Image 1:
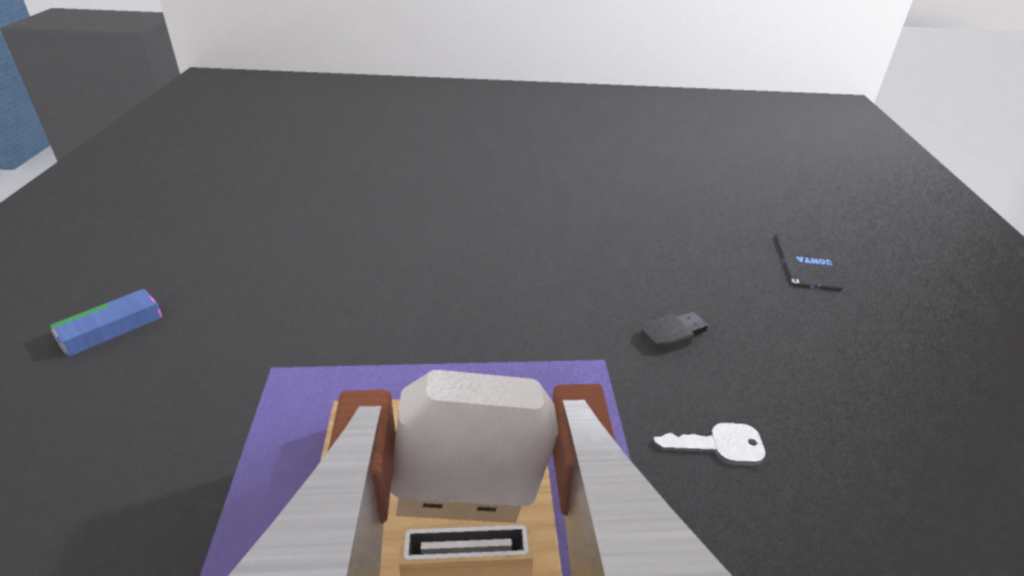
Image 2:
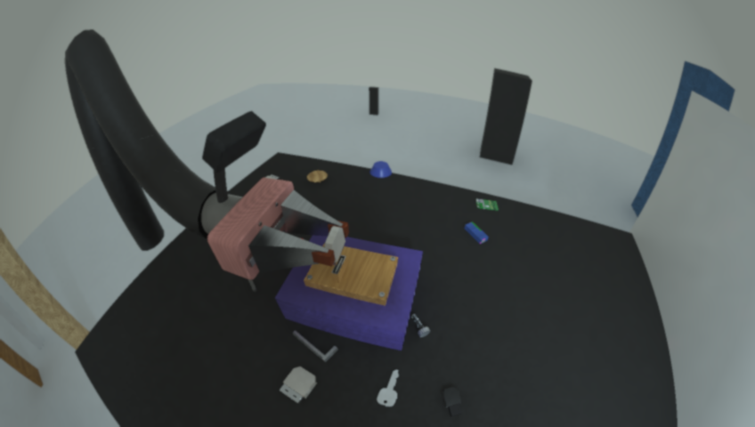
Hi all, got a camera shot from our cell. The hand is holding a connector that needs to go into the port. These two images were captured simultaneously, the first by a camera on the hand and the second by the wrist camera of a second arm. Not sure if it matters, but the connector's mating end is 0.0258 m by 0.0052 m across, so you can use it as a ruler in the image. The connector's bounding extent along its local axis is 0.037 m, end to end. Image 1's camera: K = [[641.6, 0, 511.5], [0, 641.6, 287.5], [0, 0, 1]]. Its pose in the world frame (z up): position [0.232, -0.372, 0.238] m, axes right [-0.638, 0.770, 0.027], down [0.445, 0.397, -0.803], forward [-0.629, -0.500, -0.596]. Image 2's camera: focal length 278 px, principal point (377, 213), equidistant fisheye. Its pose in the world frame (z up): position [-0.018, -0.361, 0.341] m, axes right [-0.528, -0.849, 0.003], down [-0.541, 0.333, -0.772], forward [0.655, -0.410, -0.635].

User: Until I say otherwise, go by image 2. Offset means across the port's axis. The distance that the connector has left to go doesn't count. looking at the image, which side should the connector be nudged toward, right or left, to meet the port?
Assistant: left

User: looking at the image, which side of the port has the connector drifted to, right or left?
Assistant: right

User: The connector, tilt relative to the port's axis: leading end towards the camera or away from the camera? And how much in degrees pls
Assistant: away, 8 deg

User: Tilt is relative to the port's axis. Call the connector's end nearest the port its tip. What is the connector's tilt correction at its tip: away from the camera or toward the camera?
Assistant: The tip needs 8° toward the camera.

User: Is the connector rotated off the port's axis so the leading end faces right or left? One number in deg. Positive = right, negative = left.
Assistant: 4

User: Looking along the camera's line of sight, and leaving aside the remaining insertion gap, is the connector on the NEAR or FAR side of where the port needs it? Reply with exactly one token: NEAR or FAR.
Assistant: FAR

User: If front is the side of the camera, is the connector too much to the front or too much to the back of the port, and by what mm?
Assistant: Too much to the back, 1.8 mm.
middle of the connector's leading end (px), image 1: (456, 509)
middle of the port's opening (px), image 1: (466, 541)
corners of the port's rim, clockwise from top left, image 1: (409, 533), (522, 528), (524, 550), (408, 555)
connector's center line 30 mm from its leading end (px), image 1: (479, 415)
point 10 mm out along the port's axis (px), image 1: (465, 516)
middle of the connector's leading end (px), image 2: (338, 255)
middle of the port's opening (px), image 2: (338, 264)
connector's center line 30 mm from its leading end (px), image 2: (333, 239)
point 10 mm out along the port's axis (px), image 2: (338, 258)
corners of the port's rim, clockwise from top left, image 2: (340, 255), (345, 256), (337, 273), (332, 272)
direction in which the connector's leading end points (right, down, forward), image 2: [0.04, 0.66, 0.75]
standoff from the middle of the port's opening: 12.8 mm
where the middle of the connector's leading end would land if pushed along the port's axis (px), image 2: (339, 263)
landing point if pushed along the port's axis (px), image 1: (458, 543)

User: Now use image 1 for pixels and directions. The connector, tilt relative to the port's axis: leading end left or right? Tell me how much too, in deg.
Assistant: left, 9 deg
